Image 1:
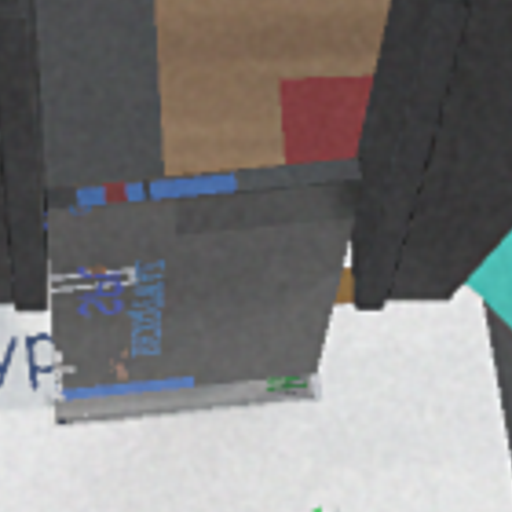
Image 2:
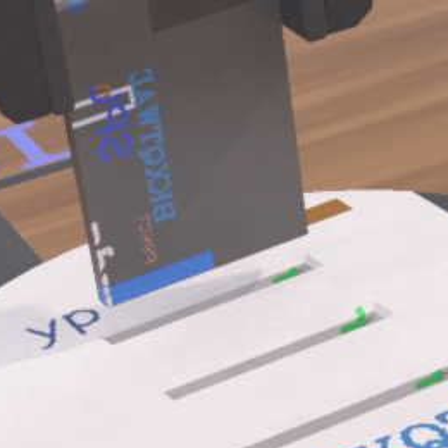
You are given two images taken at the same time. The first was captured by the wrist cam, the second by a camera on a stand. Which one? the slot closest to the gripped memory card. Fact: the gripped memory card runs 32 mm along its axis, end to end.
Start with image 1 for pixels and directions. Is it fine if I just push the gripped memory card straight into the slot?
Yes. It's lined up and straight, so slide it straight in.

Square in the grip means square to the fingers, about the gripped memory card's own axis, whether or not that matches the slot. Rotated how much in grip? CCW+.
+6°

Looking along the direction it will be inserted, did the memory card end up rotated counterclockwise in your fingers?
Yes
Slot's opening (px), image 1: (184, 395)
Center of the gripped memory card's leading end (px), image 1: (185, 378)
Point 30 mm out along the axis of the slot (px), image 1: (200, 223)
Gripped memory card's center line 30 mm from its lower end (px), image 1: (202, 198)
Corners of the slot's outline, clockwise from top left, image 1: (52, 396), (311, 369), (315, 394), (55, 421)
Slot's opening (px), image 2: (210, 298)
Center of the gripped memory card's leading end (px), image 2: (205, 268)
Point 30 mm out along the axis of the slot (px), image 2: (167, 29)
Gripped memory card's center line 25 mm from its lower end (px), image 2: (169, 42)
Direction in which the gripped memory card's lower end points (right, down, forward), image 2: [0.15, 0.82, 0.55]
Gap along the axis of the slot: 4 mm
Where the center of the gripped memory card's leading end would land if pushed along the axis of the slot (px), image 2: (210, 298)
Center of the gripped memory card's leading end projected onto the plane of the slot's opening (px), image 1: (184, 395)

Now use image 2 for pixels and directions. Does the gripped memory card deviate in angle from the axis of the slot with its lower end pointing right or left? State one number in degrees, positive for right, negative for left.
0

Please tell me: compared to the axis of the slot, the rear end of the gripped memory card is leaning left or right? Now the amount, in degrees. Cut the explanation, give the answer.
0 degrees
